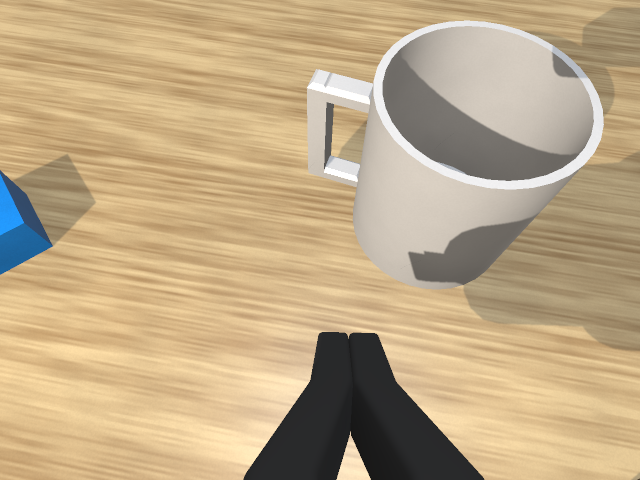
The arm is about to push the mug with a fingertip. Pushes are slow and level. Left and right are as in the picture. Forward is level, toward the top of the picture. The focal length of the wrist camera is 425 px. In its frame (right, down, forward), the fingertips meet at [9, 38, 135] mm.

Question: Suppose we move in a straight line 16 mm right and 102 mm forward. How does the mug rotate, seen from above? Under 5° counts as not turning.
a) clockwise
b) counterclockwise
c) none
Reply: a
